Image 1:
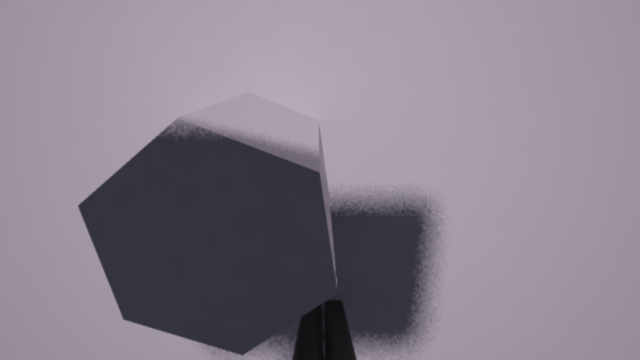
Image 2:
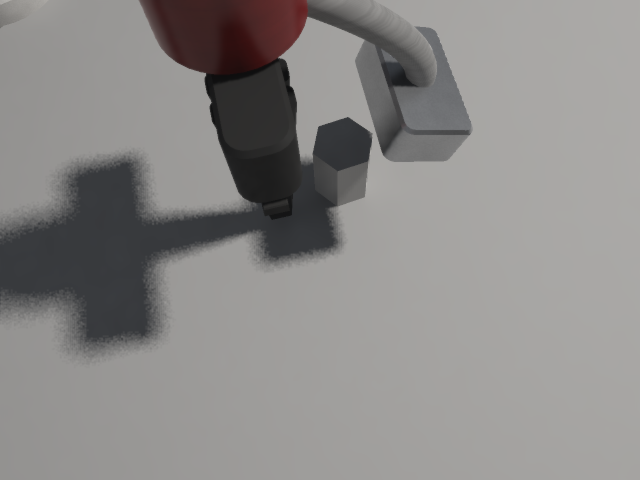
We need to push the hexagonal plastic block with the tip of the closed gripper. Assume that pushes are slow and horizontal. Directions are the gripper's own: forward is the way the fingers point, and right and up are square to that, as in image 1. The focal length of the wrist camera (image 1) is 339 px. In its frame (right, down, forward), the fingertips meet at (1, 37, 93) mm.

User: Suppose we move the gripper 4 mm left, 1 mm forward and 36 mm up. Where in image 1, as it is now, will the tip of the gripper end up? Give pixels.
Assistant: (304, 192)

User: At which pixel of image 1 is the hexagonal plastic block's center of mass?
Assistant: (246, 194)

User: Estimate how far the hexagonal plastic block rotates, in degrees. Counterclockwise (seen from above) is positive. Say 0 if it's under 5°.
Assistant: 18

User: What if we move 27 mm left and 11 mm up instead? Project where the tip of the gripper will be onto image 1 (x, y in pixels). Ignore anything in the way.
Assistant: (219, 283)
